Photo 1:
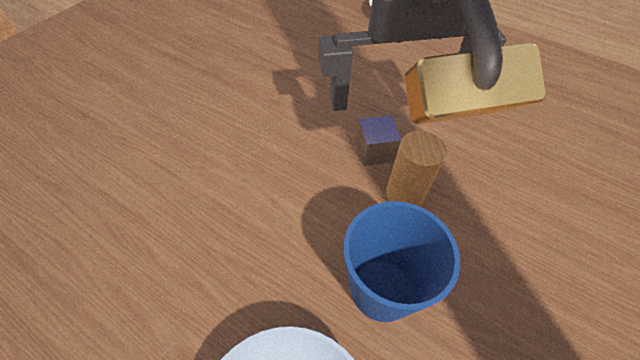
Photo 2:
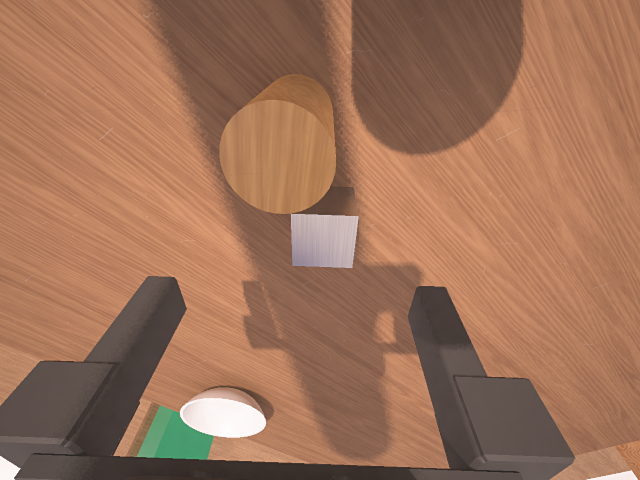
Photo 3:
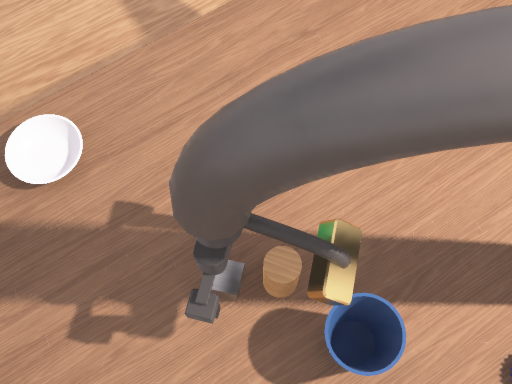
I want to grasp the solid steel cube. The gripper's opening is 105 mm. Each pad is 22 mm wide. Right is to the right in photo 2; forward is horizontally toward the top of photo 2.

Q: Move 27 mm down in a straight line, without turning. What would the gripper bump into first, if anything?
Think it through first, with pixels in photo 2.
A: Path of the gripper's tip: (296, 297) to (301, 259)
Height above the table: 79 mm to 52 mm
Nothing is in the way.
Answer: Nothing
